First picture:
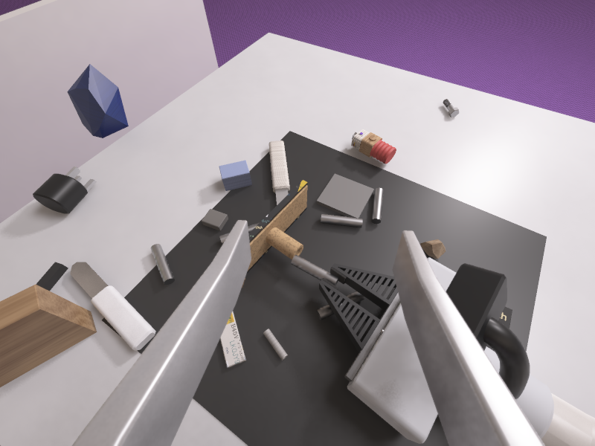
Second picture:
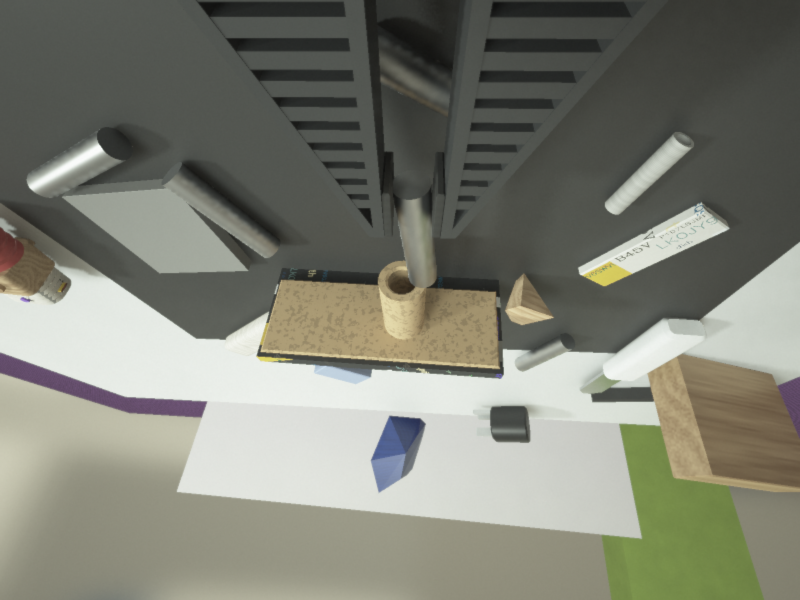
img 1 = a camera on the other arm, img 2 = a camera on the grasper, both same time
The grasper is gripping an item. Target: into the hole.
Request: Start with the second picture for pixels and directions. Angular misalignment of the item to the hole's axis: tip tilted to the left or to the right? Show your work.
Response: Tip at (422, 275)
30 mm back along its center line: (416, 224)
If it were straight, that would be at (425, 220)
The difference has a component of 8.9 px to the left
At about 3.32 px/mm, that's 8.9 / 3.32 = 2.7 mm
Its rear end leans asin(2.7 / 30) = 5° that way, so its tip points to the right
So: right
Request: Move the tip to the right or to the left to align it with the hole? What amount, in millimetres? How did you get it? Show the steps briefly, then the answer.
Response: Tip at (422, 275), hole at (402, 280)
Gap along the axis ≈ 0.7 mm
Pushed straight in, it lands at (422, 276)
Its miss has a component of 20.5 px to the right
Scale that way ≈ 2.68 px/mm
Offset = 20.5 / 2.68 = 7.6 mm
So: left, 7.6 mm
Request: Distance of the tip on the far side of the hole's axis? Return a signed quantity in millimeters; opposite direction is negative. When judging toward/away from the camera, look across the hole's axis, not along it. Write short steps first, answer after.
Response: The second picture: tip at (422, 275), hole at (402, 280)
The first picture: tip at (294, 259), hole at (298, 252)
Let g be the gap along the axis, d the offset away from the second picture's camera, and s the offset to the right in the second picture
s ≈ 7.6 mm
In the second picture it looks 1.4 mm out along the axis: 0.54 g + 0.84 d - 0.04 s = 1.4
In the first picture it looks 0.4 mm out along the axis: 0.96 g + 0.27 d - 0.09 s = 0.4
Solving: g = 0.7 mm, d = 1.6 mm
So: 1.6
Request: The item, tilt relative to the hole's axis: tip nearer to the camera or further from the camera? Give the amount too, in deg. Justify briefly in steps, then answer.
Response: If it were straight, the item would be seen about 34° from end-on
It's seen about 31° from end-on
Its rear end leans 34 - 31 = 3° nearer to the camera, so its tip points further from the camera
So: further, 3°
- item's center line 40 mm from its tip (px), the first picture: (330, 279)
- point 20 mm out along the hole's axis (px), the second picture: (400, 247)
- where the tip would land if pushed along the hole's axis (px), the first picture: (293, 259)
